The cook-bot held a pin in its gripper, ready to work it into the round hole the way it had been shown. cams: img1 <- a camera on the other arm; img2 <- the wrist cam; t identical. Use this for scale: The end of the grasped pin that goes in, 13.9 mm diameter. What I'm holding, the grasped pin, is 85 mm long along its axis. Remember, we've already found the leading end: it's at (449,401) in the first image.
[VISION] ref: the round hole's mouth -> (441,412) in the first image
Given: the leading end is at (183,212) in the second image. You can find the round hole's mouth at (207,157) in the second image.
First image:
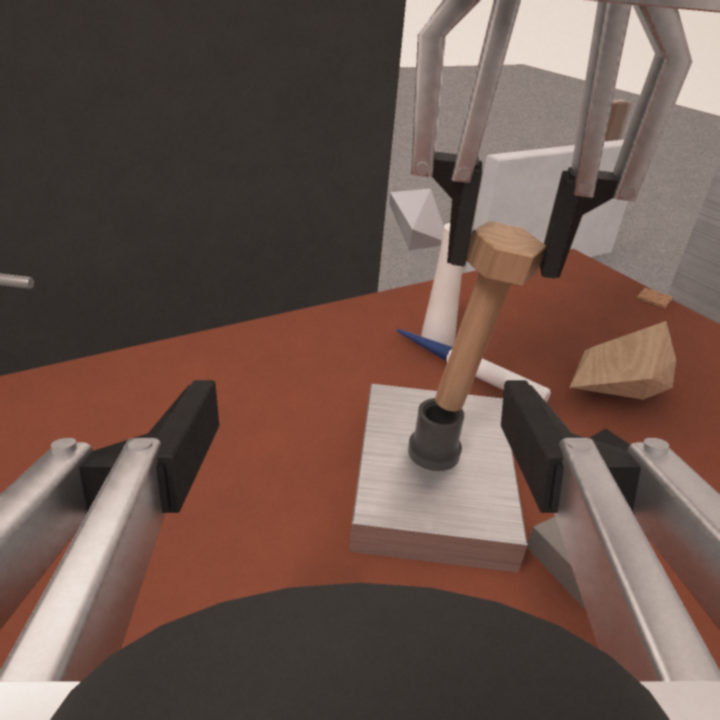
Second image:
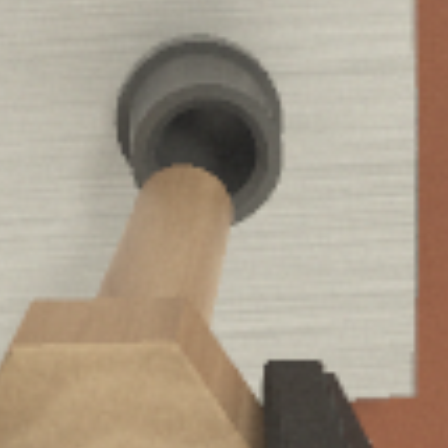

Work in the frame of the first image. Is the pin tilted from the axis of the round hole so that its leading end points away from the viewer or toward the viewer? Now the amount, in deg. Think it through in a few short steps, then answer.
If it were straight, the pin would be seen about 53° from end-on
It's seen about 53° from end-on
Its rear end leans 53 - 53 = 0°
Answer: 0 degrees

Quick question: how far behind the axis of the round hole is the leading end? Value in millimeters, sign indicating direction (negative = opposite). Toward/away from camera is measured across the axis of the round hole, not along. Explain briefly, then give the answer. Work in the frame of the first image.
The first image: leading end at (449,401), round hole at (441,412)
The second image: leading end at (183,212), round hole at (207,157)
Let g be the gap along the axis, d the offset away from the first image's camera, and s the offset to the right in the first image
s ≈ 2.6 mm
In the first image it looks 5.7 mm out along the axis: 0.79 g + 0.61 d = 5.7
In the second image it looks 6.9 mm out along the axis: 0.28 g + 0.92 d - 0.27 s = 6.9
Solving: g = 1.1 mm, d = 7.9 mm
Answer: 7.9

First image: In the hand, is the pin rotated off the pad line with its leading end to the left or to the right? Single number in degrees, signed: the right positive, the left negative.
-8

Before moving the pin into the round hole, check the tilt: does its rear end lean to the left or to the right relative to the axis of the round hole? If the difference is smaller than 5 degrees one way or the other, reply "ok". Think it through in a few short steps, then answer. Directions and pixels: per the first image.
Leading end at (449,401)
50 mm back along its center line: (482,312)
If it were straight, that would be at (467,309)
The difference has a component of 15.7 px to the right
At about 2.38 px/mm, that's 15.7 / 2.38 = 6.6 mm
Its rear end leans asin(6.6 / 50) = 8° that way, so its leading end points to the left
Answer: right
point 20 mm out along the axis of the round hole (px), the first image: (447,377)
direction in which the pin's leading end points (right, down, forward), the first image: [-0.20, 0.79, 0.58]
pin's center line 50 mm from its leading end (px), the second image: (144,339)
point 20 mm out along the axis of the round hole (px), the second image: (215,199)
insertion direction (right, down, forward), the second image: [0.00, -0.36, 0.93]
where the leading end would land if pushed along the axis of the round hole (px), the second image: (183,210)
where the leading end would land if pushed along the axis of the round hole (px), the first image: (448,403)
